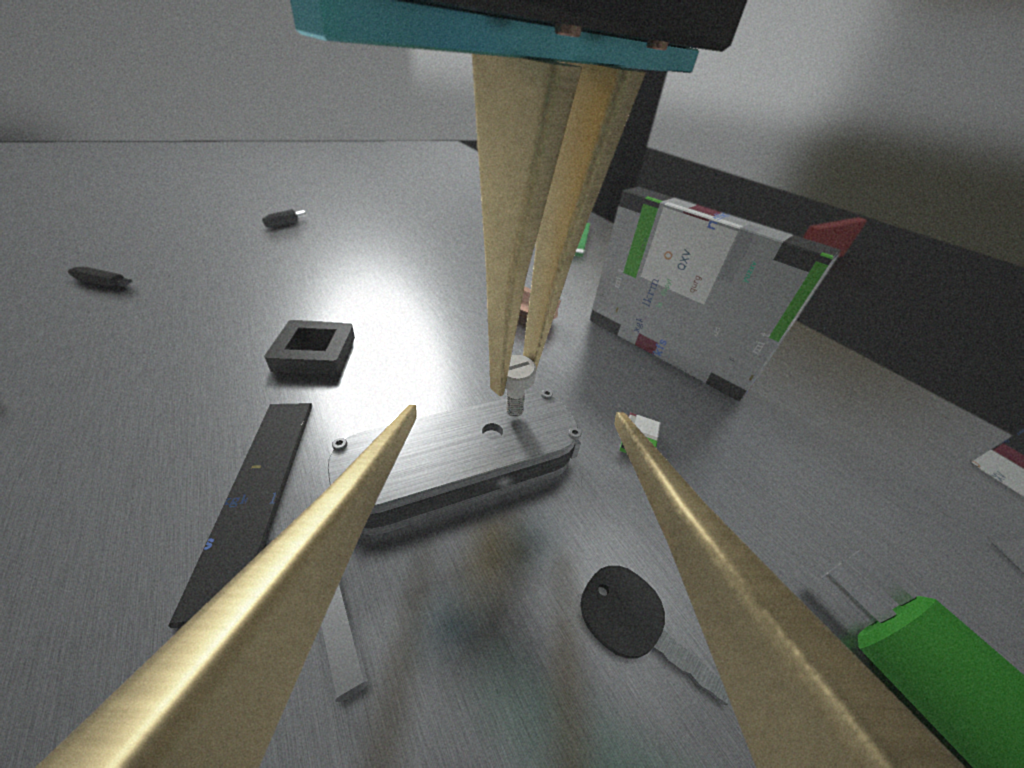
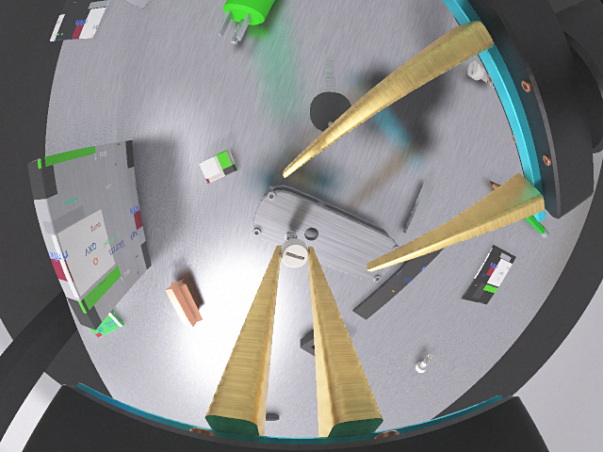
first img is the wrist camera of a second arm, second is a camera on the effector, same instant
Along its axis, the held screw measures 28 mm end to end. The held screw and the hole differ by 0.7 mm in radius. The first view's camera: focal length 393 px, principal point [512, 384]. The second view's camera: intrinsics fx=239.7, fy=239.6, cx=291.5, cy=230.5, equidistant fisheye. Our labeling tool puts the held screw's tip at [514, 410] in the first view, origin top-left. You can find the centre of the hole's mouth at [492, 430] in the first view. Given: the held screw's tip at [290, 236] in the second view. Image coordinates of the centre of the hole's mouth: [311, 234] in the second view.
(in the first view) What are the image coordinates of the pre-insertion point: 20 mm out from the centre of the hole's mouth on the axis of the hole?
[495, 397]
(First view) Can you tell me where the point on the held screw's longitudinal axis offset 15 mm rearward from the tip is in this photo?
[516, 387]
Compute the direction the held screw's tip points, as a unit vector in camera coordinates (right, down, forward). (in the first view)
[-0.03, 0.69, 0.72]
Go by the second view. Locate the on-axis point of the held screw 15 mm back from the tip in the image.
[293, 246]
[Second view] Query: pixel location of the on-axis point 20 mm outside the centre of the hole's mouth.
[313, 248]
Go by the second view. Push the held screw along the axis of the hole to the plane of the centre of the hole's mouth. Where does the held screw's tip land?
[290, 233]
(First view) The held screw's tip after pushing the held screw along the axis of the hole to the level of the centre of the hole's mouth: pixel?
[513, 416]
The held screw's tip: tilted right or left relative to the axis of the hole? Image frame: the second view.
left
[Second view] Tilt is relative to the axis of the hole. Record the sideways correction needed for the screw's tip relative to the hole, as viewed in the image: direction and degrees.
Right, 6°
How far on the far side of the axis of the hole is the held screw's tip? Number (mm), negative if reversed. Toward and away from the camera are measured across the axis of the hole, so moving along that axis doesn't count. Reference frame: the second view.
-1.0
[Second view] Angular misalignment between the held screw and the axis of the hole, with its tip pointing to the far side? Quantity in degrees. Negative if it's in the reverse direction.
1
